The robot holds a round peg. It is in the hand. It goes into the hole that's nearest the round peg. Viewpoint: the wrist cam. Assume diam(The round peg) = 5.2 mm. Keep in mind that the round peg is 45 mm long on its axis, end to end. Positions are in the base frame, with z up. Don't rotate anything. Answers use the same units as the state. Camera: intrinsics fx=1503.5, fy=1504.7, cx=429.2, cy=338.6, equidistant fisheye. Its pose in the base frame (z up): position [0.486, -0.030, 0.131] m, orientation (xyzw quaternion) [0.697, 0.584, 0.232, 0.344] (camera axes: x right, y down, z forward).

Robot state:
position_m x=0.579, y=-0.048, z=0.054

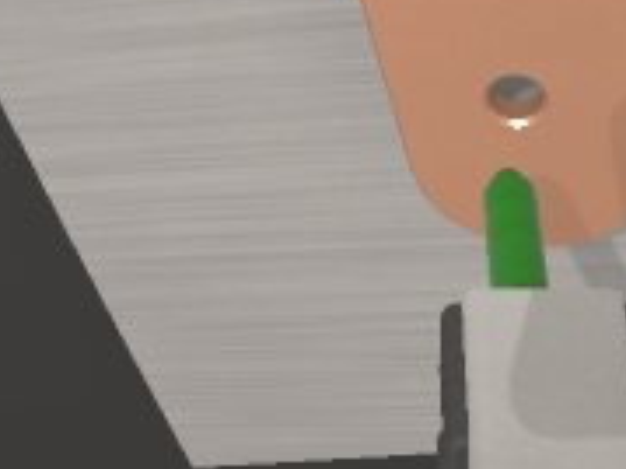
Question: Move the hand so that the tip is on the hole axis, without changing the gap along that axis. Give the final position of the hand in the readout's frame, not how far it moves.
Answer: x=0.578, y=-0.048, z=0.054

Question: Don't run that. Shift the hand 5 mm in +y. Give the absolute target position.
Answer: x=0.579, y=-0.043, z=0.054
